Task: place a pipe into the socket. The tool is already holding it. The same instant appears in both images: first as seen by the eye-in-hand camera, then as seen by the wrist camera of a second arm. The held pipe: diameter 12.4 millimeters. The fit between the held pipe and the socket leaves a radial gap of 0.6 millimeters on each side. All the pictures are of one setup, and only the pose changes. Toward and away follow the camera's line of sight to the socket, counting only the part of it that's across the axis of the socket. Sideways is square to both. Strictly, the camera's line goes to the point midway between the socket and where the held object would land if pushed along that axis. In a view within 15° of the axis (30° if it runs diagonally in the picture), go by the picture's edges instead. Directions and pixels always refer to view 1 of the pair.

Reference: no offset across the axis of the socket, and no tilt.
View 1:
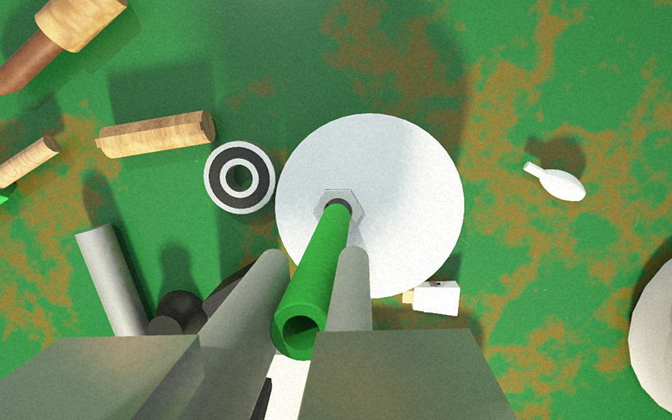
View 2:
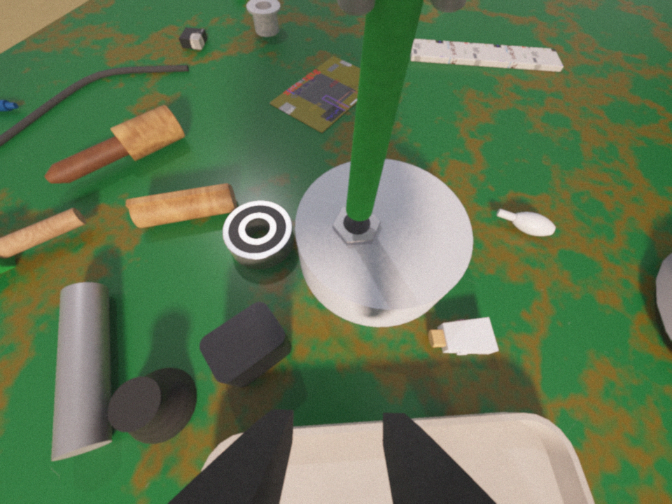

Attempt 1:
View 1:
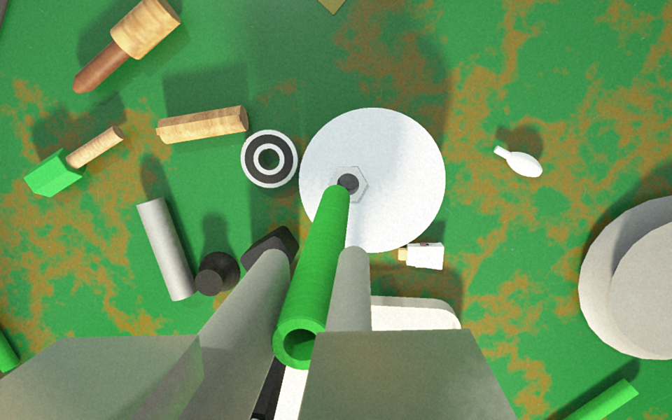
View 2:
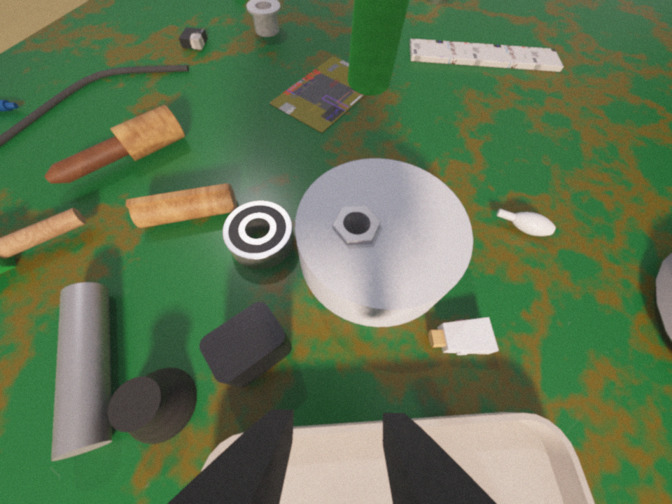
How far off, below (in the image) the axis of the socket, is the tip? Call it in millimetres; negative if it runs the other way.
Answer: -3.8
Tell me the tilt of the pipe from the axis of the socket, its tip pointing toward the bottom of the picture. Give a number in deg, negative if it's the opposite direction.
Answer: -5

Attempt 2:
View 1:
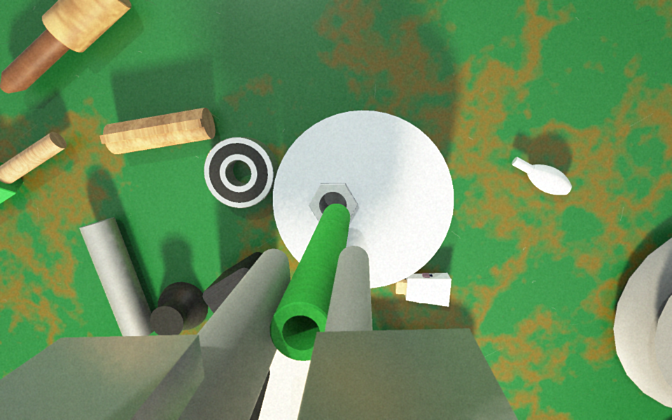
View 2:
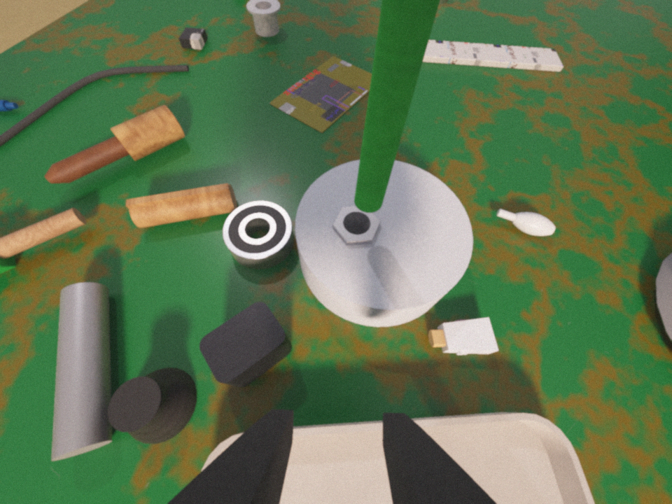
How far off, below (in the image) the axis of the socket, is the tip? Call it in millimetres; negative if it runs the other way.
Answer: 1.7
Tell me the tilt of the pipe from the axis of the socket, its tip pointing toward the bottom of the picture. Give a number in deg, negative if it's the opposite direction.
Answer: 0

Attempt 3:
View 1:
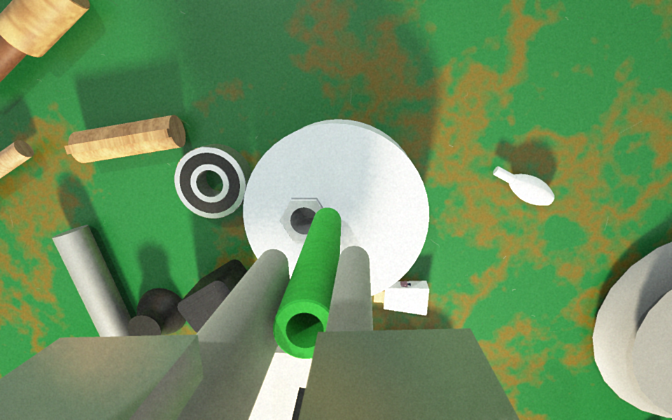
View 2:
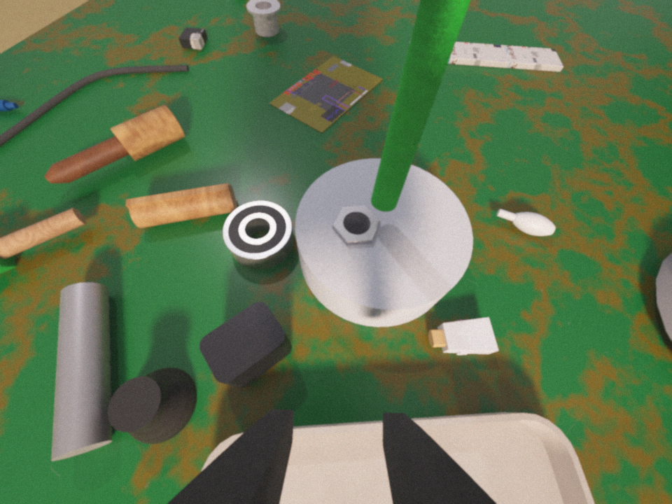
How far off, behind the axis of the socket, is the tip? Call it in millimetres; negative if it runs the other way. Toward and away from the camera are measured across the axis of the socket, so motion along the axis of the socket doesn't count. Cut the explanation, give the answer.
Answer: -8.0
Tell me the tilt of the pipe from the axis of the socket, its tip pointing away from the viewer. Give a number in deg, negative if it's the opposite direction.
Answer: 7

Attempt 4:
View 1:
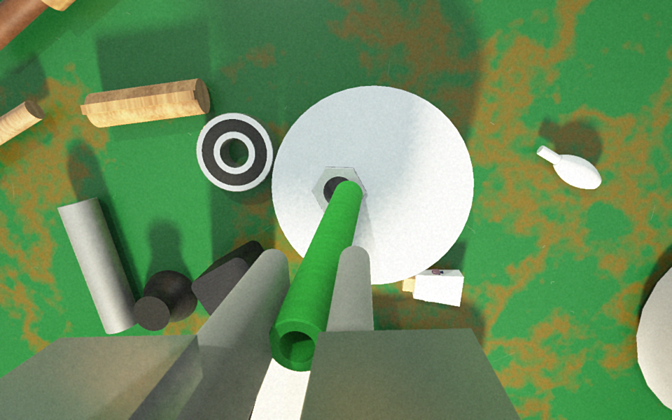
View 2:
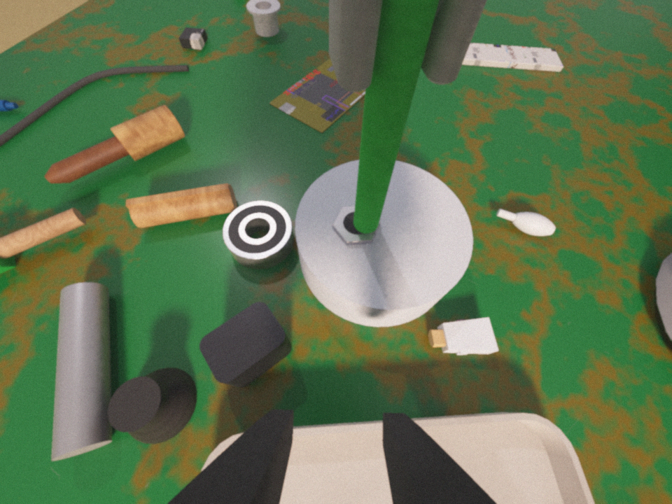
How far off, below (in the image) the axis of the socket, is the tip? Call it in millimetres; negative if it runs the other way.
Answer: 0.8
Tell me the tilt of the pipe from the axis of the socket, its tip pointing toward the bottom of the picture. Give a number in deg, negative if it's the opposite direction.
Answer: -6

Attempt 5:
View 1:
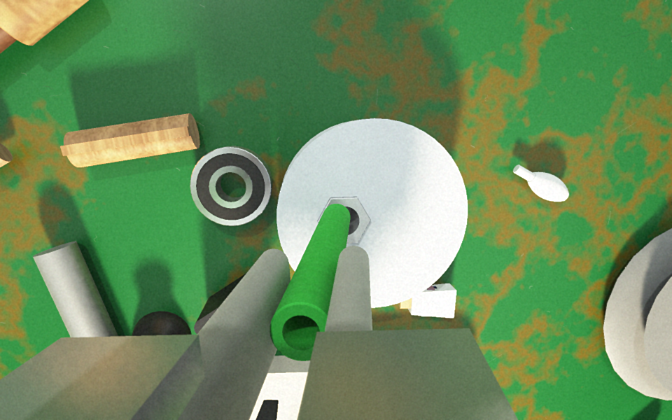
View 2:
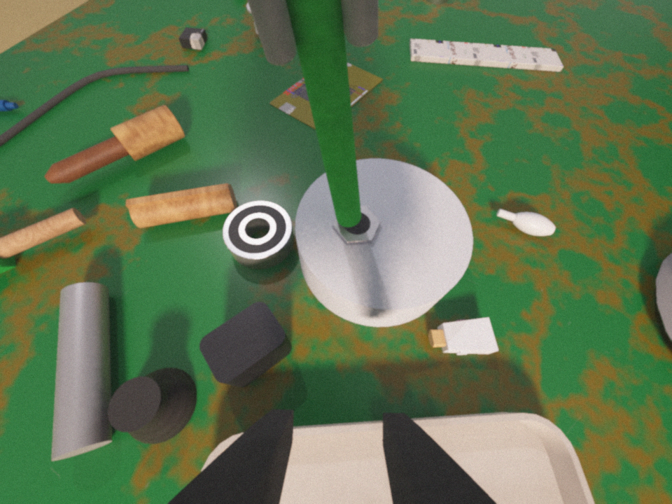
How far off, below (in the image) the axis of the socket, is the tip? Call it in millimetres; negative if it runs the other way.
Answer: -2.4
